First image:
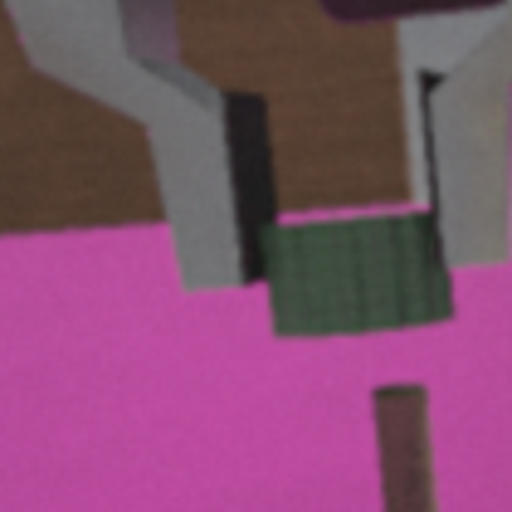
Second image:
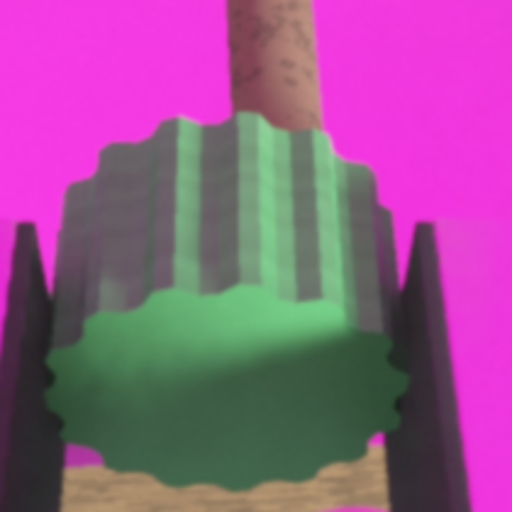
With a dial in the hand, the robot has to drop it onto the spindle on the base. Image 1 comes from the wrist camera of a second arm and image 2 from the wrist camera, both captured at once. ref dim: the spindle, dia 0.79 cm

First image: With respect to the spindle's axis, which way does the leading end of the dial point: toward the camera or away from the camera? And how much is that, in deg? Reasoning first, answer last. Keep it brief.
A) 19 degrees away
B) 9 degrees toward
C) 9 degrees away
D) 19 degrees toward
If it were straight, the dial would be seen about 77° from end-on
It's seen about 86° from end-on
Its back end leans 86 - 77 = 9° away from the camera, so its leading end points toward the camera
=> B
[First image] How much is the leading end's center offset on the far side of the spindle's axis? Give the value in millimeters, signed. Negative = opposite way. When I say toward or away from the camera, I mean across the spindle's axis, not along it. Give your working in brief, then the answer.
The first image: leading end at [364, 327], spindle at [399, 389]
The second image: leading end at [225, 238], spindle at [280, 186]
Let g be the gap along the axis, d the offset away from the first image's camera, and s the offset to the right in the first image
s ≈ -4.0 mm
In the first image it looks 9.1 mm out along the axis: 0.96 g + 0.26 d = 9.1
In the second image it looks 3.6 mm out along the axis: 0.82 g - 0.57 d - 0.06 s = 3.6
Solving: g = 8.0 mm, d = 5.6 mm
=> +5.6
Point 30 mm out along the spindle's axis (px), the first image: [378, 171]
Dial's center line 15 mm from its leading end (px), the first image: [352, 219]
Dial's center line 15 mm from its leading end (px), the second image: [225, 399]
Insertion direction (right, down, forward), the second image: [-0.03, -0.90, 0.43]
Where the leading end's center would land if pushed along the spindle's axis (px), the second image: [221, 154]
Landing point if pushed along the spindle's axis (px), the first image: [369, 382]
